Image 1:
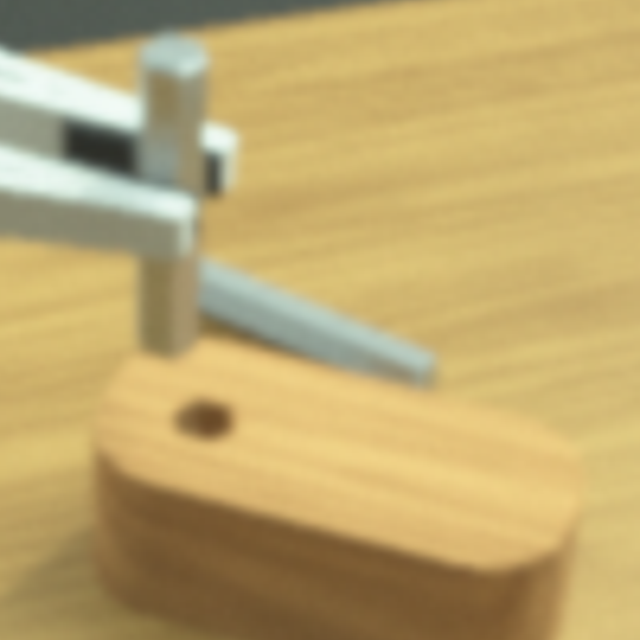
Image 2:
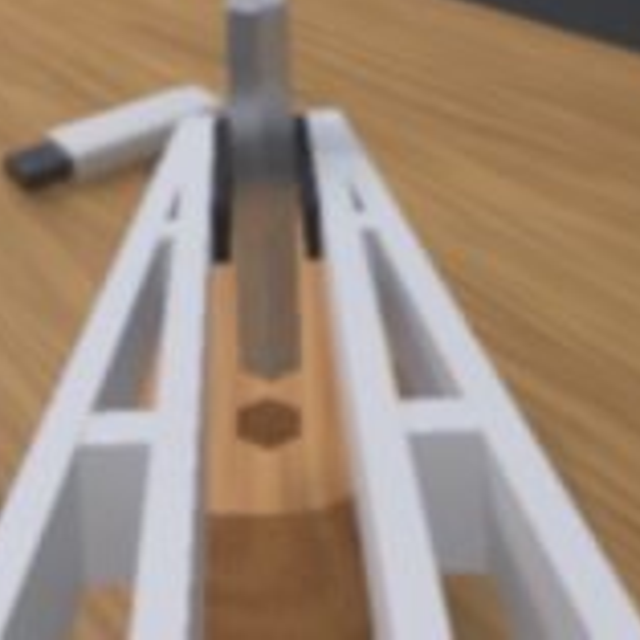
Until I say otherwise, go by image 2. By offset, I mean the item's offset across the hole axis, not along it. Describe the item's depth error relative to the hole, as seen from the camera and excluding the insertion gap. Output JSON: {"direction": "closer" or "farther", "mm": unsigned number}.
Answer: {"direction": "closer", "mm": 5.5}

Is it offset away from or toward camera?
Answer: Toward
